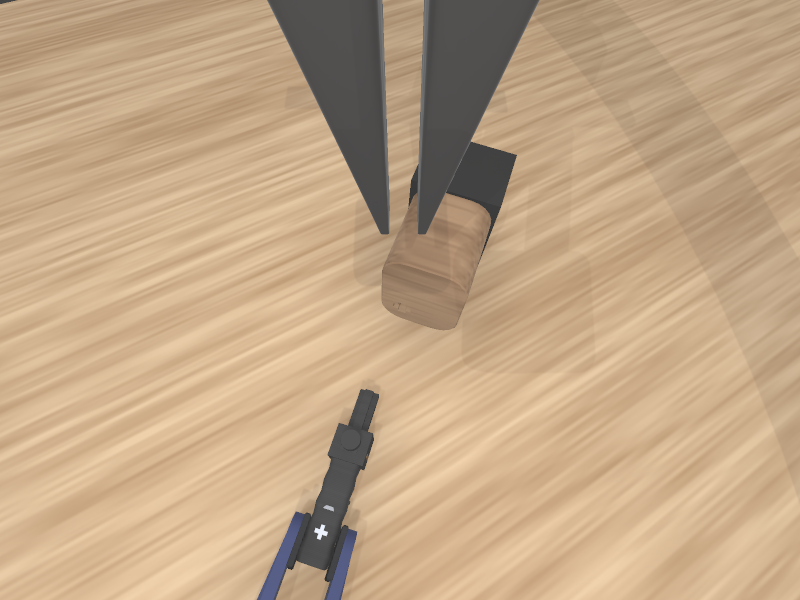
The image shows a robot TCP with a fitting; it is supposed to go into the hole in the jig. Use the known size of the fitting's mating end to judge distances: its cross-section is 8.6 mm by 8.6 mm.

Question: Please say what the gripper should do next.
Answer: Tilt the fitting's back end 2° to the left, pivoting on its leading end. Shift the fitting 3.0 mm nearer to the camera. Then push it straight in.
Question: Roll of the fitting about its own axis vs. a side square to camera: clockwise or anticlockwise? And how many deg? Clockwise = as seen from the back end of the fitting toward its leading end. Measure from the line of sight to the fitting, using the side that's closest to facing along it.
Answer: anticlockwise, 7°
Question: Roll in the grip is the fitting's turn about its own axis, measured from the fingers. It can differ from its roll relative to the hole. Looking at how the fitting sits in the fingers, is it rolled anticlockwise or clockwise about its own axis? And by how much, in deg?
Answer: anticlockwise, 7°
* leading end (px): (370, 392)
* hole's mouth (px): (402, 307)
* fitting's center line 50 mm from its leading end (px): (330, 510)
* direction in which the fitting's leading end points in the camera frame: [0.28, -0.85, 0.44]
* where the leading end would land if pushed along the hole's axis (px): (401, 310)
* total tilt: 2°
